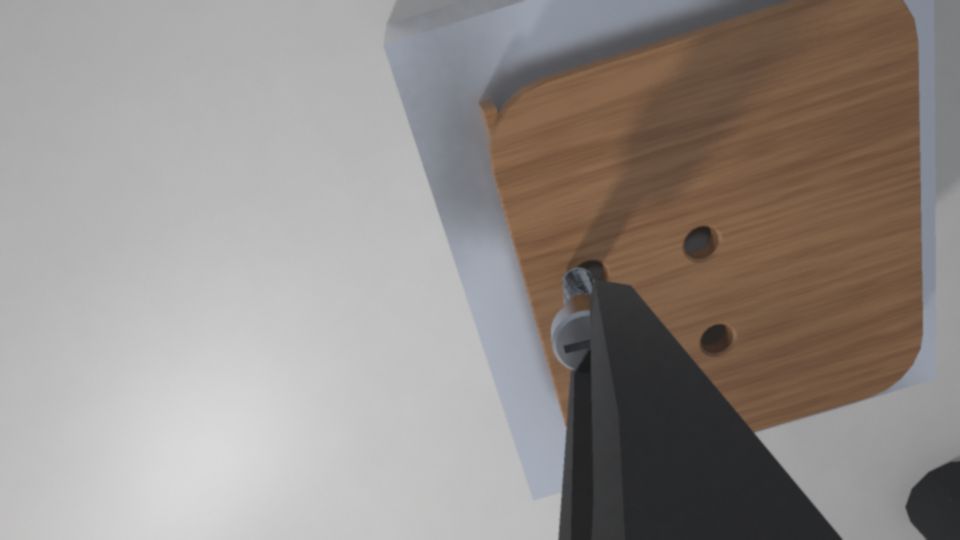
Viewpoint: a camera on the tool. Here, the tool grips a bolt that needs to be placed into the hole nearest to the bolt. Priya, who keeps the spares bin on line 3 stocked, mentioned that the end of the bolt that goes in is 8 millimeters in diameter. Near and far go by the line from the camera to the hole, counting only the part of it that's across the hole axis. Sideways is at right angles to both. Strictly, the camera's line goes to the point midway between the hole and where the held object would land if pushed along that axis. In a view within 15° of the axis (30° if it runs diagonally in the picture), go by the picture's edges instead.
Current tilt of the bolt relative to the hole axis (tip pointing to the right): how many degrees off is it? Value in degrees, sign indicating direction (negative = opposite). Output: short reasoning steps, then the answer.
Tip at (577, 281)
30 mm back along its center line: (588, 343)
If it were straight, that would be at (611, 339)
The difference has a component of 21.7 px to the left
At about 4.8 px/mm, that's 21.7 / 4.8 = 4.5 mm
Its tail end leans asin(4.5 / 30) = 9° that way, so its tip points to the right
So: +9

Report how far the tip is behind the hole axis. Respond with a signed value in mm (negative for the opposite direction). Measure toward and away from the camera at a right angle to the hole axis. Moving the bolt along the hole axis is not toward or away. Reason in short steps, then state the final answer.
Tip at (577, 281), hole at (591, 277)
Gap along the axis ≈ 2.3 mm
Pushed straight in, it lands at (575, 277)
Its miss has a component of 8.4 px toward the viewer
Scale that way ≈ 3.52 px/mm
Offset = 8.4 / 3.52 = 2.4 mm
So: -2.4

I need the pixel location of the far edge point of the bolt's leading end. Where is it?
(584, 293)

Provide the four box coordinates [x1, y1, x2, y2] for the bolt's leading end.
[562, 267, 593, 294]

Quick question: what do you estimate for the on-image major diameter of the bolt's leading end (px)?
31

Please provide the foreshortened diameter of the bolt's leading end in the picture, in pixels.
28

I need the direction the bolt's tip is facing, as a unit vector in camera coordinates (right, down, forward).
[0.05, -0.43, 0.90]

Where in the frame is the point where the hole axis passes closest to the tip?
(593, 281)

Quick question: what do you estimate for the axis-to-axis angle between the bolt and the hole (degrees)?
9
